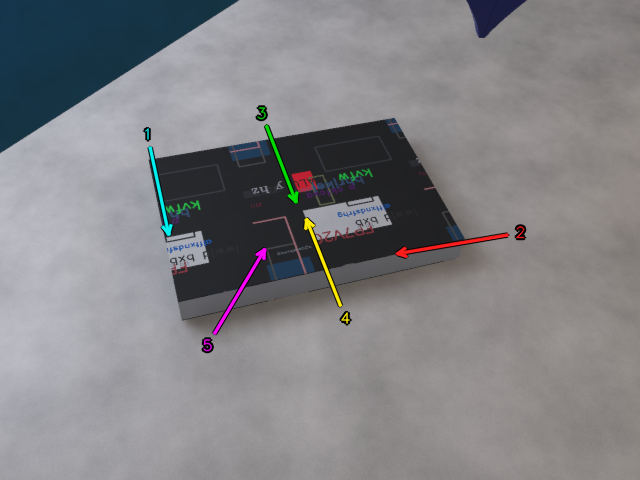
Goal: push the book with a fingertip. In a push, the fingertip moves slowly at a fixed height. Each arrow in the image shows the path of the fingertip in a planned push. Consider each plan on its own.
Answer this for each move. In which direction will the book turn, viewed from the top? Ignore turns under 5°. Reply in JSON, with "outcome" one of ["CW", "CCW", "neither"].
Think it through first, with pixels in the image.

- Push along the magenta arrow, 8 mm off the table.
Center of mass: [300, 207]
Path: [214, 333] to [264, 249]
Looking along the push, its line passes 9 mm left of the center of mass.
Pushing on the left turns it clockwise.
Answer: {"outcome": "CW"}

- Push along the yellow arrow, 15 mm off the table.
Center of mass: [300, 207]
Path: [340, 305] to [306, 219]
The line of the push goes through the center of mass.
That leaves almost no lever to turn it.
Answer: {"outcome": "neither"}
